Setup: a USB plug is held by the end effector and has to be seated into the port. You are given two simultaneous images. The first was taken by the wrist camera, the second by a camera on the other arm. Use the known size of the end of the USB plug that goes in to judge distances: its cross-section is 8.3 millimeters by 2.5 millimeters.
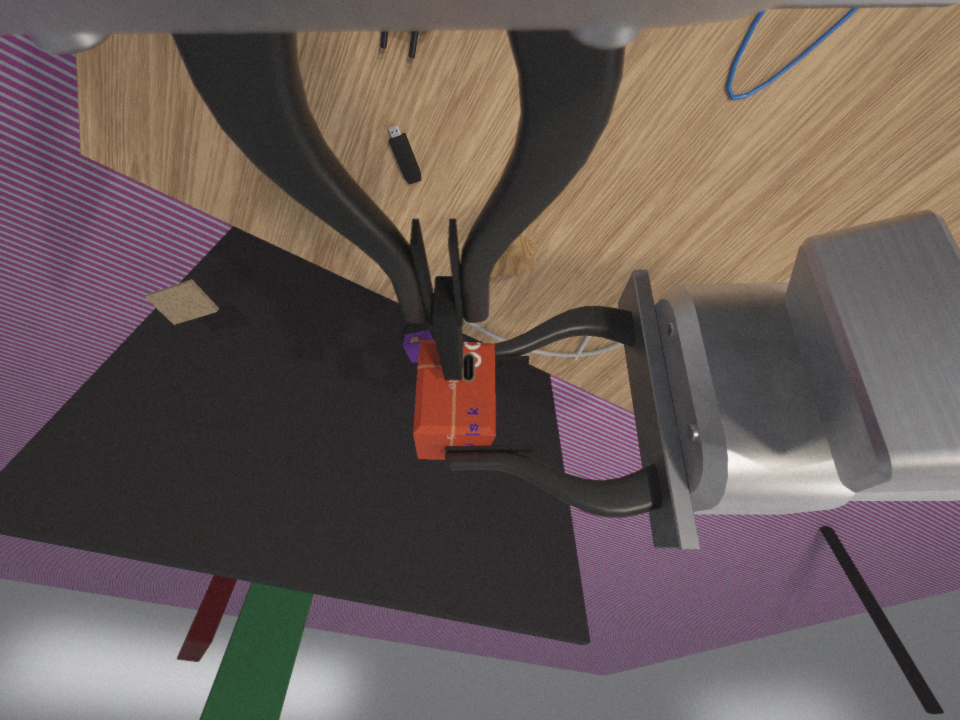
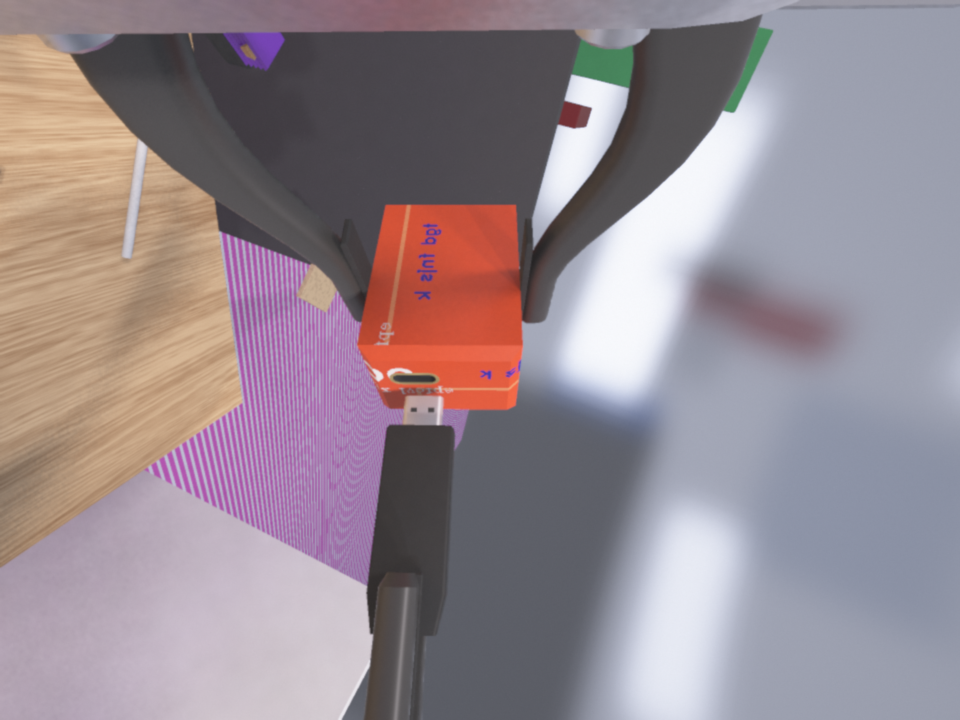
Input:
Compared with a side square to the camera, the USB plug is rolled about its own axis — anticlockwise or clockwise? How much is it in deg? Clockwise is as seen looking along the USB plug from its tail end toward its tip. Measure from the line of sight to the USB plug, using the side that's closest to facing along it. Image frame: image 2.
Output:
Anticlockwise, 9°
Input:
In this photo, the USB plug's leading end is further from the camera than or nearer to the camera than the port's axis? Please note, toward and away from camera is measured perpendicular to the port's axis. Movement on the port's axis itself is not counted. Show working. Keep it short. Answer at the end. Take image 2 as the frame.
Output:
Image 2: tip at x=424, y=397, port at x=414, y=378
Image 1: tip at x=455, y=369, port at x=468, y=367
Let g be the gap along the axis, d the offset away from image 2's camera, and s the offset to the right in image 2
s ≈ 2.5 mm
In image 2 it looks 3.7 mm out along the axis: 0.87 g + 0.49 d - 0.01 s = 3.7
In image 1 it looks -4.0 mm across the axis (right is positive): -1.0 d - 0.02 s = -4.0
Solving: g = 2.1 mm, d = 4.0 mm
So: Further
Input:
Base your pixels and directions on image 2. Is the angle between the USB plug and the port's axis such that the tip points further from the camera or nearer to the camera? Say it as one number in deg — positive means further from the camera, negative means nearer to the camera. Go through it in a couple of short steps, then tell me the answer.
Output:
Tip at x=424, y=397
30 mm back along its center line: x=411, y=549
If it were straight, that would be at x=410, y=548
The difference has a component of 2.9 px further from the camera
At about 0.9 px/mm, that's 2.9 / 0.9 = 3.2 mm
Its tail end leans asin(3.2 / 30) = 6° that way, so its tip points nearer to the camera
So: -6
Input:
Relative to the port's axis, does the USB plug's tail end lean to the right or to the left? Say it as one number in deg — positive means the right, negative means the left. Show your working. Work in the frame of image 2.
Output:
Tip at x=424, y=397
30 mm back along its center line: x=411, y=549
If it were straight, that would be at x=410, y=548
The difference has a component of 1.8 px to the right
At about 5.6 px/mm, that's 1.8 / 5.6 = 0.3 mm
Its tail end leans asin(0.3 / 30) = 1° that way, so its tip points to the left
So: 1
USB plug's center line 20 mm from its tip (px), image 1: x=450, y=341
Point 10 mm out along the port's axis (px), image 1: x=470, y=354
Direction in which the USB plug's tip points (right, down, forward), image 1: [0.01, 0.41, 0.91]
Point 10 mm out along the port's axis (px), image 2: x=409, y=422
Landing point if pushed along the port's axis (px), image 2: x=425, y=388
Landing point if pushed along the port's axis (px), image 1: x=455, y=371
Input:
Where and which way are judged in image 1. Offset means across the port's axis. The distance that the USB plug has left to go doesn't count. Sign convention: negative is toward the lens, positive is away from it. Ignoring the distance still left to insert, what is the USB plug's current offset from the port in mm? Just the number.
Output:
-2.3
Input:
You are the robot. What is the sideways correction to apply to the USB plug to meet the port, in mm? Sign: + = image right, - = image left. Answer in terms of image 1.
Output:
+4.1 mm
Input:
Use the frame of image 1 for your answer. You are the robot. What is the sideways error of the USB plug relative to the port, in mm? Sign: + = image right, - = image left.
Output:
-4.1 mm
